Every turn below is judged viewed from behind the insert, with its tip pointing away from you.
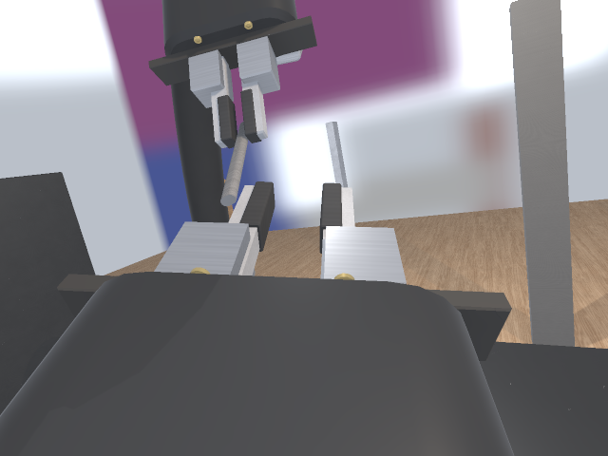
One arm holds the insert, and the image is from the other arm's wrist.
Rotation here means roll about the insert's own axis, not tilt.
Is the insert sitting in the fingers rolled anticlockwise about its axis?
no
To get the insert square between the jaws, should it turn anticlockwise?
yes
